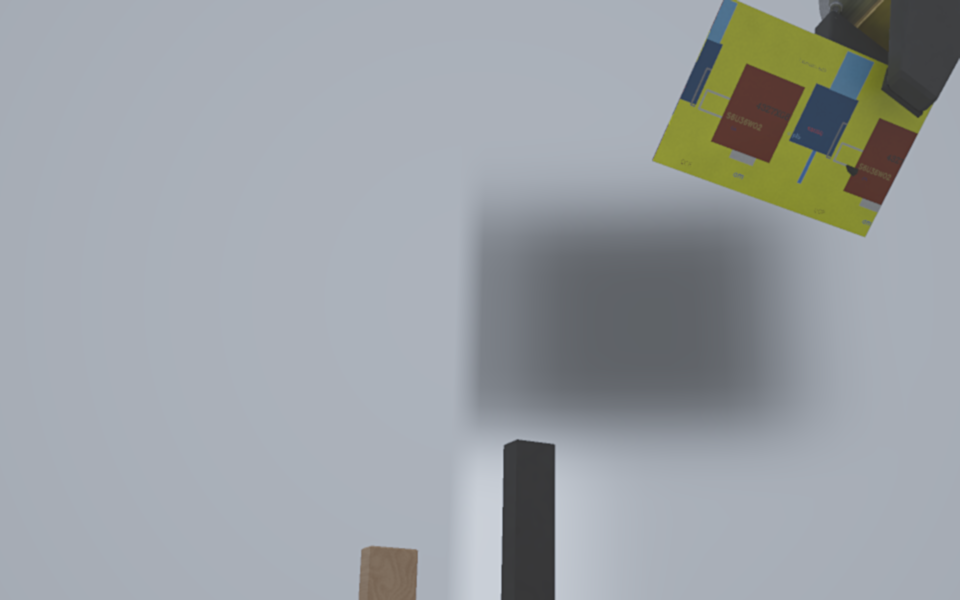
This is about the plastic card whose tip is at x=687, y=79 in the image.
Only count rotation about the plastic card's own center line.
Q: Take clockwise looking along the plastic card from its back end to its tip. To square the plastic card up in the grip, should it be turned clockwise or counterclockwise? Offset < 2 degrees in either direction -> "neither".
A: Counterclockwise
